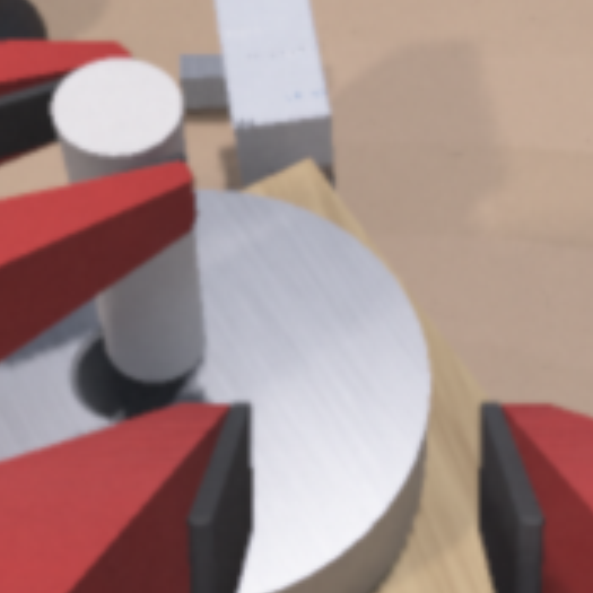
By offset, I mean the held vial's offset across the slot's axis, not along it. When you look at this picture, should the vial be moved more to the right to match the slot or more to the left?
left

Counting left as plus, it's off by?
-7 mm

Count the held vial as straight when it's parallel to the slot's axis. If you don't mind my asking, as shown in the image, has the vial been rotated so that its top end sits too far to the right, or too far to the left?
Its top end sits 4.1° too far to the right.

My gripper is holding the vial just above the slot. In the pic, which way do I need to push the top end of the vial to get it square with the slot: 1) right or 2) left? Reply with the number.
2

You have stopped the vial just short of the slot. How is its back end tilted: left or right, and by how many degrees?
Right, 4.1°

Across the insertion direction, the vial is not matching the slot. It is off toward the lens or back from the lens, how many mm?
Back from the lens, 4 mm.

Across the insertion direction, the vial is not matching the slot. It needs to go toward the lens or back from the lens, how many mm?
Toward the lens, 4 mm.

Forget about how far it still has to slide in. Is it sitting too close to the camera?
No
